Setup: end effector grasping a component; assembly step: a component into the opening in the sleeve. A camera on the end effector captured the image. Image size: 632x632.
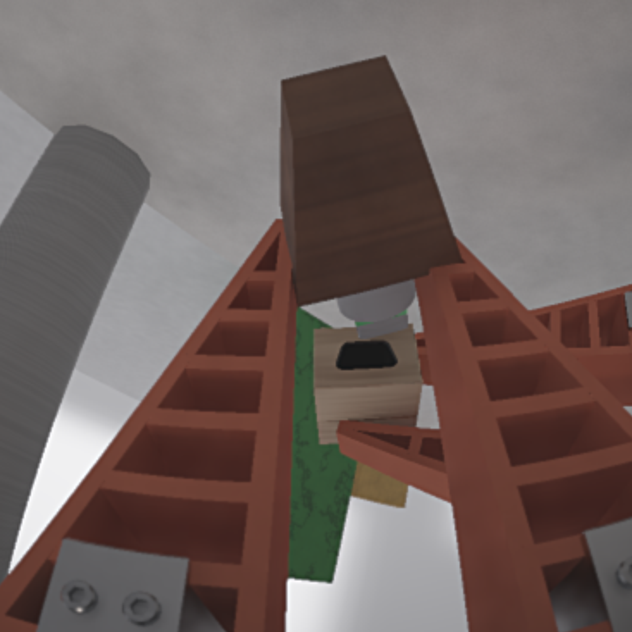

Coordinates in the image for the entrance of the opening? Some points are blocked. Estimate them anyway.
x=366, y=354
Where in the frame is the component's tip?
x=381, y=324
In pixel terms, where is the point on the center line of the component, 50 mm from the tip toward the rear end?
x=367, y=238
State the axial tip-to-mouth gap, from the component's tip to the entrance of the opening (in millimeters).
5.7 mm
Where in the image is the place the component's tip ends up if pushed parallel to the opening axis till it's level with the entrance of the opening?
x=381, y=336
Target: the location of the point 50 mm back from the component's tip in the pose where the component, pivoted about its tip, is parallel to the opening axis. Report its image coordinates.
x=384, y=196
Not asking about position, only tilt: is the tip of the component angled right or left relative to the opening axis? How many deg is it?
Right, 5 degrees
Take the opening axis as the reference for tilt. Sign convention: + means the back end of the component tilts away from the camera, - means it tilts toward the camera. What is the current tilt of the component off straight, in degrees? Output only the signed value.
-17
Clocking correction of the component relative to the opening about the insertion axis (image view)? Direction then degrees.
CW 8 deg
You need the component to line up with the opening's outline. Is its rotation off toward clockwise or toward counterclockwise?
It's off toward counterclockwise.
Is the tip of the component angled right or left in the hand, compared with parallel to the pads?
Right
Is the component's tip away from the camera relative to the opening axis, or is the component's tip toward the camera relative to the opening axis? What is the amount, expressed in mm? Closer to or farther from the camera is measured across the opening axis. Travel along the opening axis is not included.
Away, 7.7 mm
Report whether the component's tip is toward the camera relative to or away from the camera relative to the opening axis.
Away
